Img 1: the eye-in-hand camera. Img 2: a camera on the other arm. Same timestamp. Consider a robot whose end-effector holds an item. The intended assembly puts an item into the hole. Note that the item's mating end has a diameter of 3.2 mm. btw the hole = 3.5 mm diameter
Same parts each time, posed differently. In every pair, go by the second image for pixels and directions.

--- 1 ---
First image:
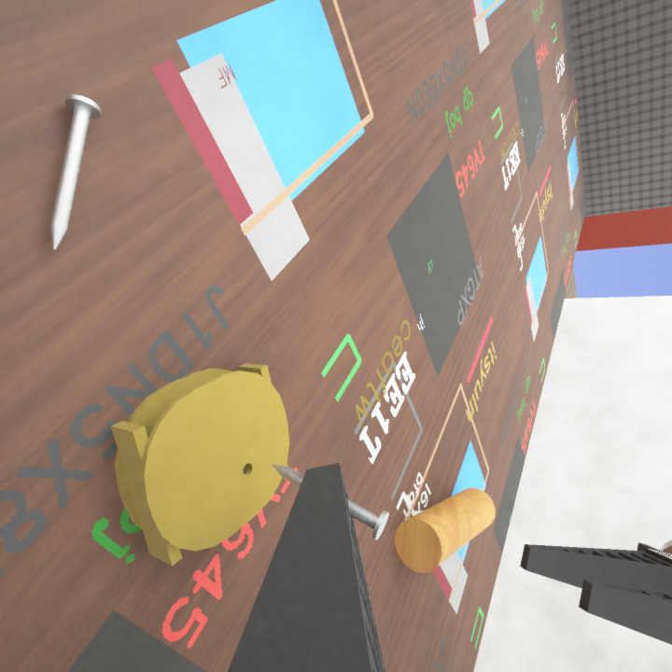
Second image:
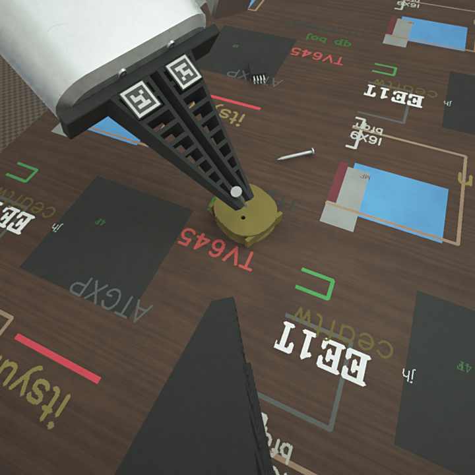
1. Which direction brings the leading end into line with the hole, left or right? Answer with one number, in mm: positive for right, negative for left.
-2.8

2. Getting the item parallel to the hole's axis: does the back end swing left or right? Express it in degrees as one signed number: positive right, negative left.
12

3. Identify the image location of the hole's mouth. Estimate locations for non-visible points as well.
[243, 217]

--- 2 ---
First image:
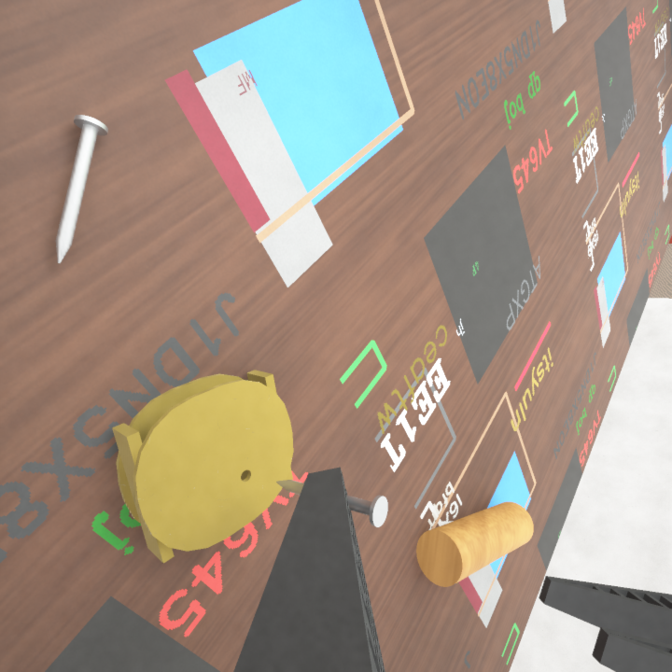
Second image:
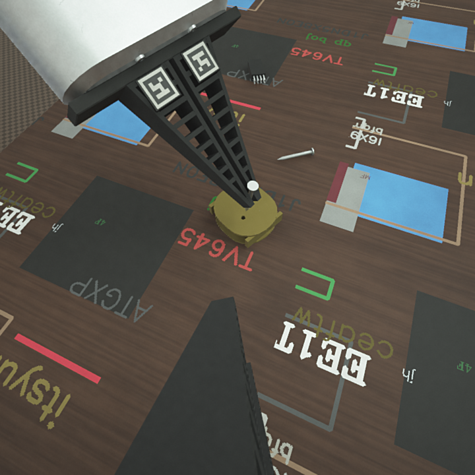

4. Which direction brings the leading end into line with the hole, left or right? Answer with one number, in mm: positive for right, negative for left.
-2.2

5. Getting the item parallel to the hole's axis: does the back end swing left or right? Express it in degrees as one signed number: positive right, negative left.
-7

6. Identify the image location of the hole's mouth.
[243, 217]

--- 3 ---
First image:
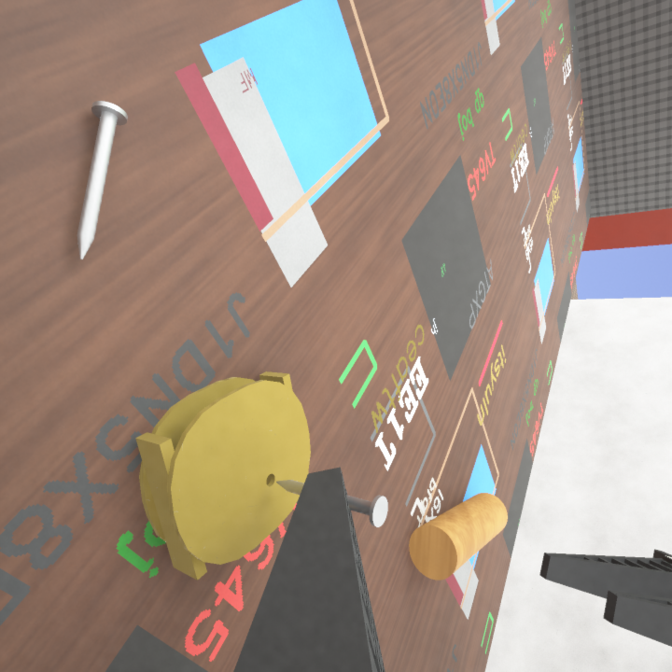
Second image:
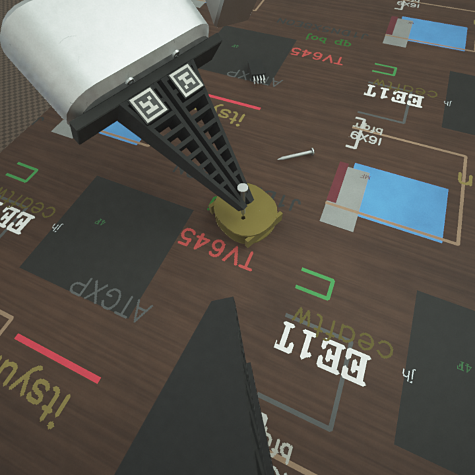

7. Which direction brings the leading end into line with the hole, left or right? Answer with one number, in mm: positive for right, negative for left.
0.0

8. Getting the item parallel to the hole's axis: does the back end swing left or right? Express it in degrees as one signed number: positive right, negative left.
0

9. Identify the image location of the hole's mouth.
[243, 217]

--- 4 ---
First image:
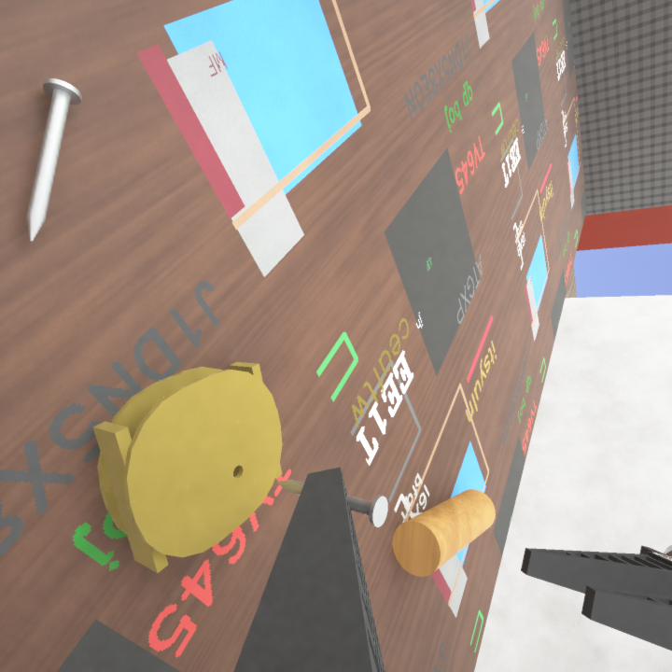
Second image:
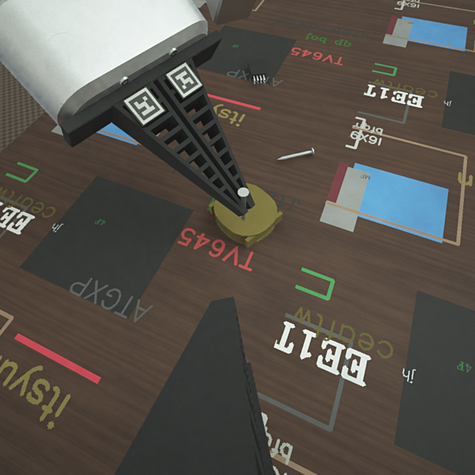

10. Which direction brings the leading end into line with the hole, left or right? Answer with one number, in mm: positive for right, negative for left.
-0.3

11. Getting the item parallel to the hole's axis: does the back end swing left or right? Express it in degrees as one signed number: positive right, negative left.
0

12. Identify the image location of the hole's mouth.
[243, 217]

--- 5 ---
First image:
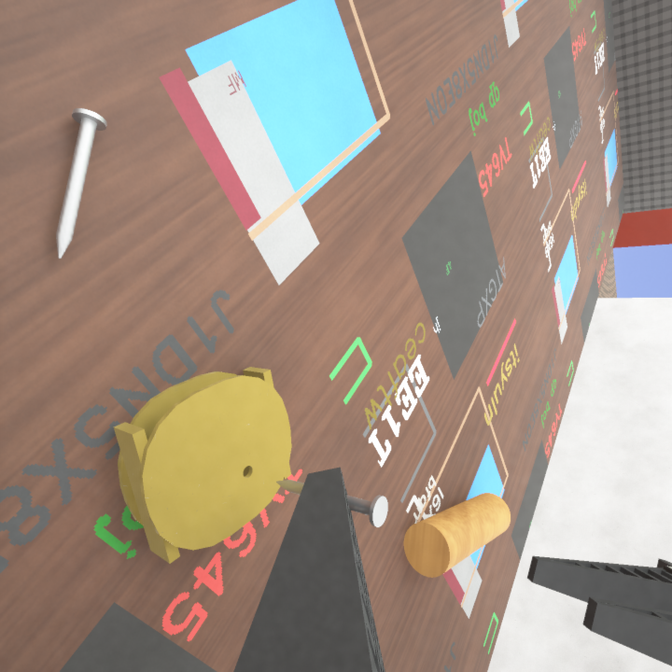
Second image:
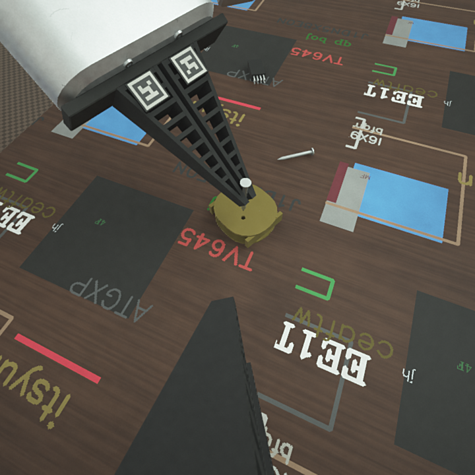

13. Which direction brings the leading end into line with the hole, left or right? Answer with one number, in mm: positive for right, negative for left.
-0.1

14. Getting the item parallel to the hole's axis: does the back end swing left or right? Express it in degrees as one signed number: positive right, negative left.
-3

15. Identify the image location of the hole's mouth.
[243, 217]

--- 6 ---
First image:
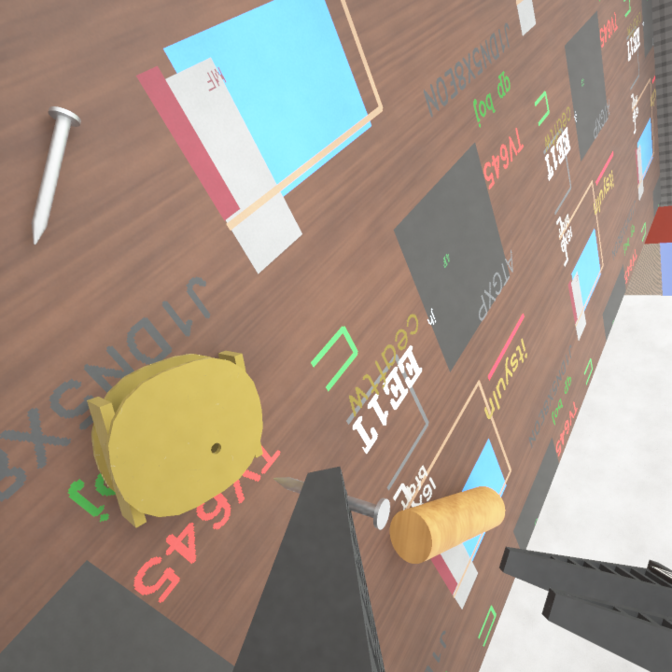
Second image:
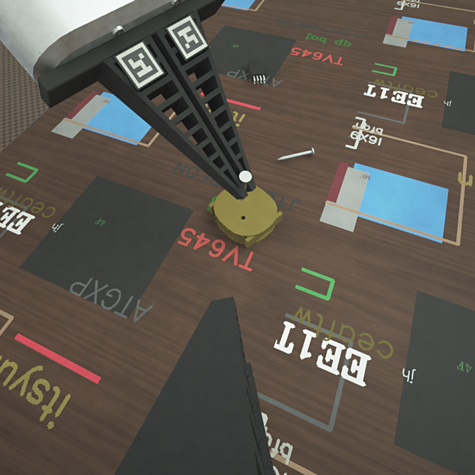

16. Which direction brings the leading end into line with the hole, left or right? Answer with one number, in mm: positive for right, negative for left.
1.1

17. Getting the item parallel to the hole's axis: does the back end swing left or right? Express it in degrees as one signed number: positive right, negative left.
-4

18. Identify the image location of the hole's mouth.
[243, 217]
